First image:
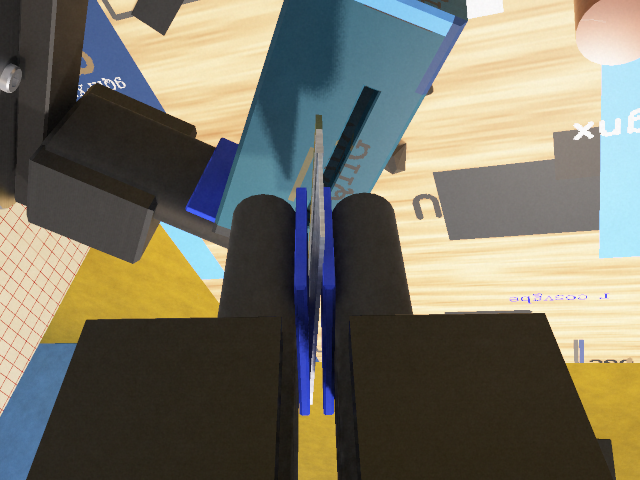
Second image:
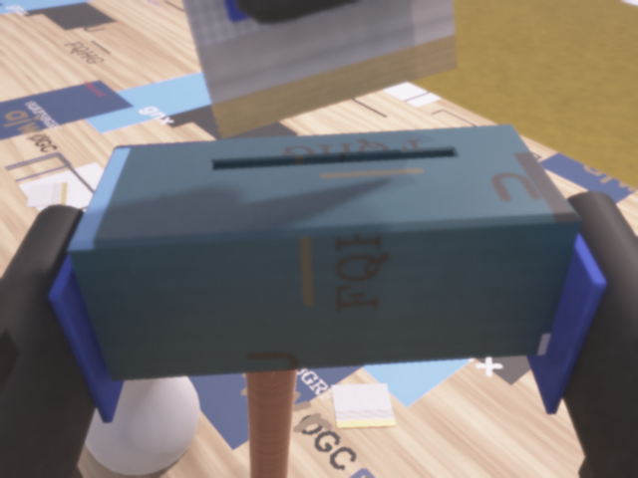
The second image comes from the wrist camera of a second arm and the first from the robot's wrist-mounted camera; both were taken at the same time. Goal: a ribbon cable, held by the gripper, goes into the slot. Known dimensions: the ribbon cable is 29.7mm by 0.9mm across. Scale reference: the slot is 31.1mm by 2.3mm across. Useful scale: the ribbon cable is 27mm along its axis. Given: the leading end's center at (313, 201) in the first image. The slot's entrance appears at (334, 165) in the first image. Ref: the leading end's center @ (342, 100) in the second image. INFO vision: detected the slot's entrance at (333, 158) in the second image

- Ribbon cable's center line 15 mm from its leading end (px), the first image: (314, 266)
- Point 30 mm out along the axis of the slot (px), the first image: (309, 312)
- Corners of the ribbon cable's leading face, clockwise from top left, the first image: (315, 117), (321, 117), (312, 270), (307, 269)
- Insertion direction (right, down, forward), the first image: [0.14, -0.72, 0.68]
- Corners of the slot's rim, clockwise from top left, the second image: (212, 160), (452, 147), (456, 155), (211, 169)
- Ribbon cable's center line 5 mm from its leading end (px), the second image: (335, 58)
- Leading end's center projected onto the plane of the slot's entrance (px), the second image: (343, 165)
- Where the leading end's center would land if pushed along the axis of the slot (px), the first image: (320, 165)
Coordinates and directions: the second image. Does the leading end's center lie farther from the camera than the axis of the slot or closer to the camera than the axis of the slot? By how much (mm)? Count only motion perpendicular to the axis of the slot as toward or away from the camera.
2.0 mm closer
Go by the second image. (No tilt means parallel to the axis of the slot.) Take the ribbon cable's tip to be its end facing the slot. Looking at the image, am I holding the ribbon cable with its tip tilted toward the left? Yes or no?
No
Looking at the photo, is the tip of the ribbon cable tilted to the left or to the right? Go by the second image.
To the right.
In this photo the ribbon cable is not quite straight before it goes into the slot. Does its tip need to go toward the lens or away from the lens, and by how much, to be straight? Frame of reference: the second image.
Away from the lens, 5°
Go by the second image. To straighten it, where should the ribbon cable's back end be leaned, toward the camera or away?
It should be leaned toward the camera.
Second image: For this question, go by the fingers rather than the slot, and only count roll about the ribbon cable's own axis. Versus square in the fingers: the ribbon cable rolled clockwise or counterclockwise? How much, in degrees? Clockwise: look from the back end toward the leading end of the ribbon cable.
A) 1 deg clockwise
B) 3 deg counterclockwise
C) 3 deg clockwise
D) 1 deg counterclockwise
C
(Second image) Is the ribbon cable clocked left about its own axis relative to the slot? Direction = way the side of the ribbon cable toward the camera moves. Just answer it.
No
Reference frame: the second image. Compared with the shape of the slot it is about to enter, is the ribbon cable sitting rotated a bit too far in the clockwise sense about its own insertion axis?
No
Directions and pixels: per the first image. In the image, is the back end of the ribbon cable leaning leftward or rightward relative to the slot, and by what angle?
Rightward, 7°
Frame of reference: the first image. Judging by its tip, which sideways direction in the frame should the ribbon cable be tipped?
Right
